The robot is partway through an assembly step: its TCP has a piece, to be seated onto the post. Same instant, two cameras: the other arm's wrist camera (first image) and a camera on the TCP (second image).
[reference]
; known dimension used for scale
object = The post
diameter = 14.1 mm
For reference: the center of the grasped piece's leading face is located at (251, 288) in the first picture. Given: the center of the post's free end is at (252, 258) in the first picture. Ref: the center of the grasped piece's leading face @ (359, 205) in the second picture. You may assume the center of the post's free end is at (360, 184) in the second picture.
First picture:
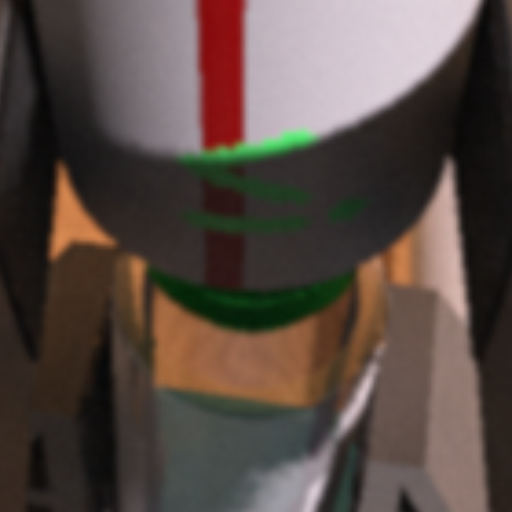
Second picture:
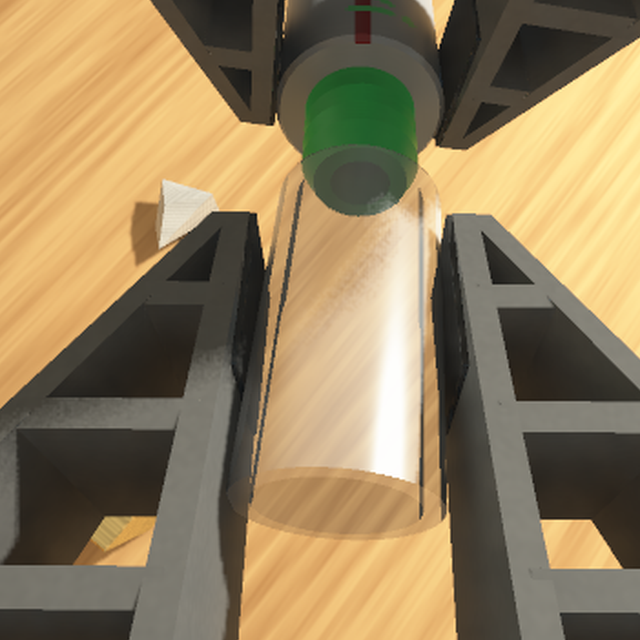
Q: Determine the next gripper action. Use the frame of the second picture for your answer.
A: Swing the piece's back end 3° right, pivoting on its leading end. Then push it straight on.
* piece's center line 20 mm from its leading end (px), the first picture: (234, 426)
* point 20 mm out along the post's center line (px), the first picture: (250, 408)
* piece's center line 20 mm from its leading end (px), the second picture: (348, 355)
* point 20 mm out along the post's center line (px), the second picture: (360, 325)
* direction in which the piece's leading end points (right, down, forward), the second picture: [0.06, -0.82, 0.57]
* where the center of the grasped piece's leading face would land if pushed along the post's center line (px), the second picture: (359, 184)
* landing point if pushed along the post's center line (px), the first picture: (252, 258)

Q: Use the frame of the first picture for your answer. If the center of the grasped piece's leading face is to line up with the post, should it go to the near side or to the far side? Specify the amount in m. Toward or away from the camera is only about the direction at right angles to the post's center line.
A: 0.0000 m
